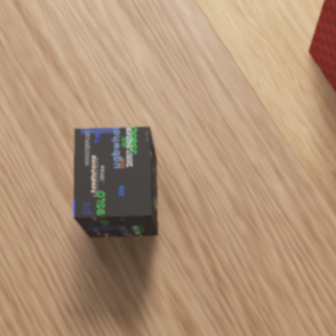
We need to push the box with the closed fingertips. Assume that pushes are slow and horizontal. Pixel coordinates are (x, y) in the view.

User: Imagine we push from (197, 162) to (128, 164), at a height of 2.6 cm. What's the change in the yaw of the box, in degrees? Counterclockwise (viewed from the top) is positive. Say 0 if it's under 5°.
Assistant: 30
